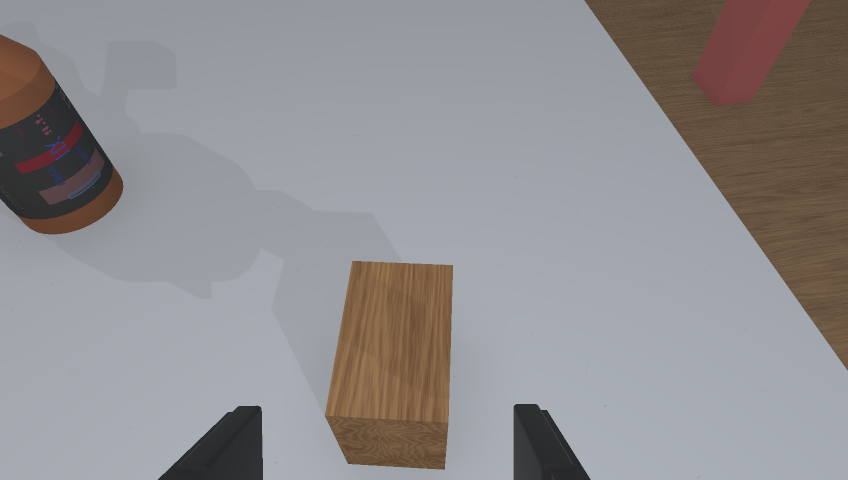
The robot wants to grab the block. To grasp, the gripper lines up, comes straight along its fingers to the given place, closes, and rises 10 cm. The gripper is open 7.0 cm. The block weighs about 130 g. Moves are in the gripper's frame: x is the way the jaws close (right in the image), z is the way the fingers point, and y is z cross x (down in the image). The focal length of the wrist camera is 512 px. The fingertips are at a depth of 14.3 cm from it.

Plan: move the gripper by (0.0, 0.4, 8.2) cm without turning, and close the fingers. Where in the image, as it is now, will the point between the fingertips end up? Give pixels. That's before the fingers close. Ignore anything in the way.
(402, 375)

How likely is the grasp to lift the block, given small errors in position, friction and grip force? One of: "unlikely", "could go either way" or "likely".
likely

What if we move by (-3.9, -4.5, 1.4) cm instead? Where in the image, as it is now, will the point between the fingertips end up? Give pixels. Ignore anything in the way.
(262, 285)

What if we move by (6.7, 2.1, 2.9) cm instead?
(593, 471)

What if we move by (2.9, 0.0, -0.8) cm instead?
(495, 461)

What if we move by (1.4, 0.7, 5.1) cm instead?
(435, 407)

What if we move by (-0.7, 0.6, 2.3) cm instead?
(372, 435)
